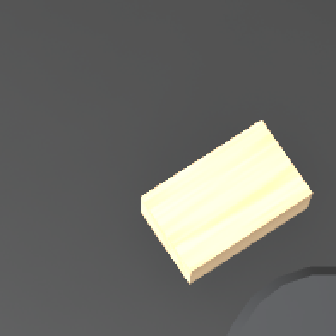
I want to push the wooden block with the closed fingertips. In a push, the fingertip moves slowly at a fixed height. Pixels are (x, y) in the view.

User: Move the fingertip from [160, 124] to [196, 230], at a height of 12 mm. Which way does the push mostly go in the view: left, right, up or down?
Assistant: down

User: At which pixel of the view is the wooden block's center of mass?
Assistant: [225, 202]

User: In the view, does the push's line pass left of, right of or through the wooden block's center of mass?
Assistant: Left of it

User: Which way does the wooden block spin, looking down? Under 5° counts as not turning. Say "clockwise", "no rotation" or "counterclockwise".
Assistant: counterclockwise
